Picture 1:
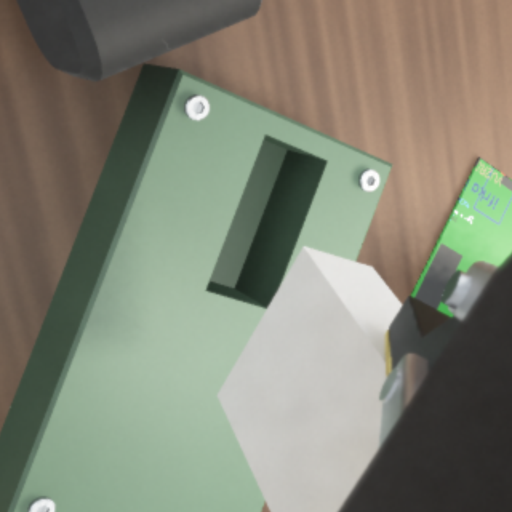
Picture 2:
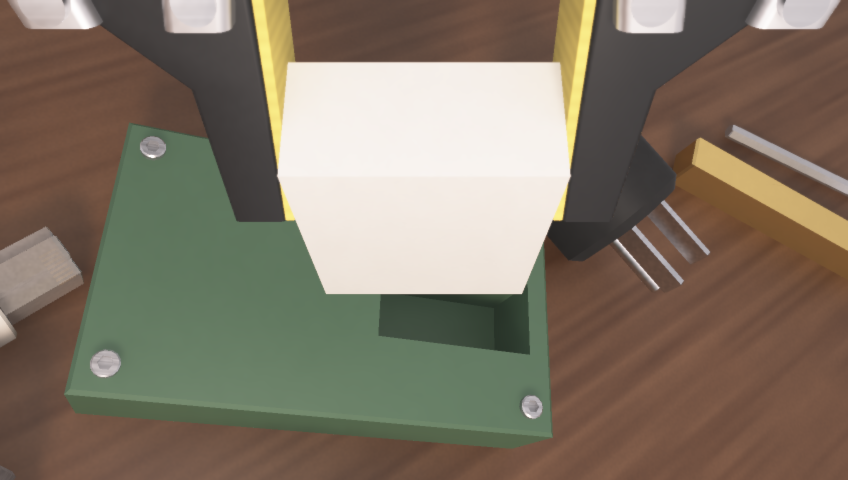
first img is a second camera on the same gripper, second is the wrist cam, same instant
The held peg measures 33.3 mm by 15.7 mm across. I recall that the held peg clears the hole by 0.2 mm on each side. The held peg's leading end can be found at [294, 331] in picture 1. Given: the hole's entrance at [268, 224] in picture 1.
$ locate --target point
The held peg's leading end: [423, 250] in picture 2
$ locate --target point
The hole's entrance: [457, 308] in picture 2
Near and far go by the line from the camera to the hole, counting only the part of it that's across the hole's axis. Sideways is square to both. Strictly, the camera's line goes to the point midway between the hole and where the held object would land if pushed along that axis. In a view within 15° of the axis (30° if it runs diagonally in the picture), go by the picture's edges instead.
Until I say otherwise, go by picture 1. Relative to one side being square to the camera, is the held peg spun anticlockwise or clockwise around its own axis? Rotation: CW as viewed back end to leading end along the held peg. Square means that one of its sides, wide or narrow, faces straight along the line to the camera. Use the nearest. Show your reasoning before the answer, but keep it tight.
Across its leading end, its midline runs from [252, 401] to [338, 256]
Square to the camera, that would run from [215, 380] to [371, 283]
So it's rolled about 36° anticlockwise
Answer: anticlockwise
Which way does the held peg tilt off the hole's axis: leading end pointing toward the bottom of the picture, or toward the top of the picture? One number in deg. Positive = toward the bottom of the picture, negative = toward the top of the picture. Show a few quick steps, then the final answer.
Leading end at [294, 331]
30 mm back along its center line: [362, 442]
If it were straight, that would be at [386, 386]
The difference has a component of 62.4 px toward the bottom of the picture
At about 6.44 px/mm, that's 62.4 / 6.44 = 9.7 mm
Its back end leans asin(9.7 / 30) = 19° that way, so its leading end points toward the top of the picture
Answer: -19
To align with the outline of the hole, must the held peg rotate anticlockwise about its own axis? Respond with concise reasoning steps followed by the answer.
Across its leading end, its midline runs from [252, 401] to [338, 256]
Matched to the hole, that would run from [250, 401] to [341, 257]
So it's rolled about 2° anticlockwise
Answer: no
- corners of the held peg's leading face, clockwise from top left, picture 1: [303, 246], [372, 267], [286, 407], [217, 395]
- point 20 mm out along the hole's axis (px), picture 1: [316, 245]
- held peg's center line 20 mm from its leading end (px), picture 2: [423, 200]
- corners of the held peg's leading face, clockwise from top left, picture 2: [330, 209], [517, 209], [521, 293], [326, 293]
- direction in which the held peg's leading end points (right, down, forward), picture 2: [0.00, 0.38, 0.92]
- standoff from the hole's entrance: 24.5 mm
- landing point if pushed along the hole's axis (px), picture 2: [384, 294]
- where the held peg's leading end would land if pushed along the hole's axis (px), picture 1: [237, 296]
